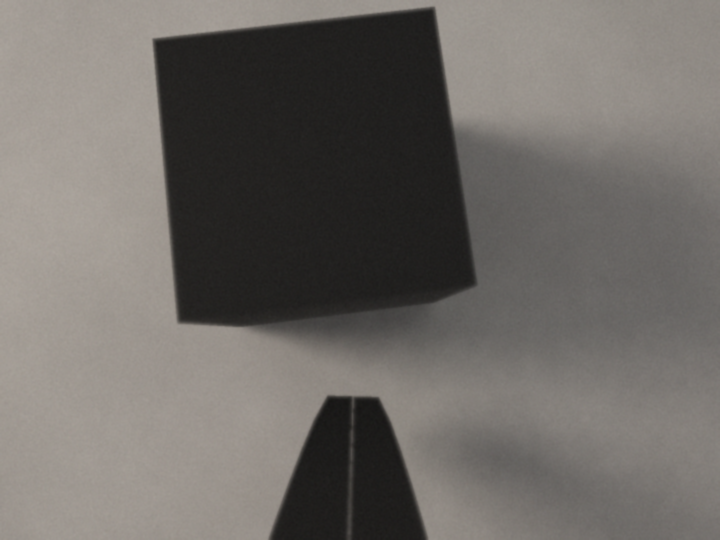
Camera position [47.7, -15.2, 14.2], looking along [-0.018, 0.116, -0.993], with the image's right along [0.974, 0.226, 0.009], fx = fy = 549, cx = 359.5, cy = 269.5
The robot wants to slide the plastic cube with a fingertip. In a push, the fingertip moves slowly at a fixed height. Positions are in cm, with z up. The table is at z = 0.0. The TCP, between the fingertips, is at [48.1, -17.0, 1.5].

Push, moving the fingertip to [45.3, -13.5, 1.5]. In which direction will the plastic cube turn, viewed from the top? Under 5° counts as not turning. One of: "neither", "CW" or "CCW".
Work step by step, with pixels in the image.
The push goes from [352, 415] to [273, 242].
In the image, it goes mostly up.
The center of mass is at [320, 195]. Projected to the push's height, it's at [322, 207].
The push's line passes left of the center of mass.
Pushing up, left of the center of mass, turns it clockwise.
Answer: CW
